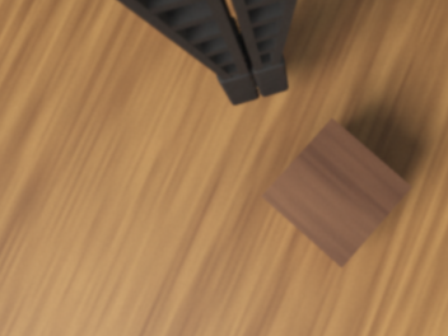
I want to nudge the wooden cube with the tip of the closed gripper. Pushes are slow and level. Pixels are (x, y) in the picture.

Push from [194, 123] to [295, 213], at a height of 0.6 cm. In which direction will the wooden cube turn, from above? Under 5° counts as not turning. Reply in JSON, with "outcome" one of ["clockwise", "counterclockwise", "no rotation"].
{"outcome": "counterclockwise"}
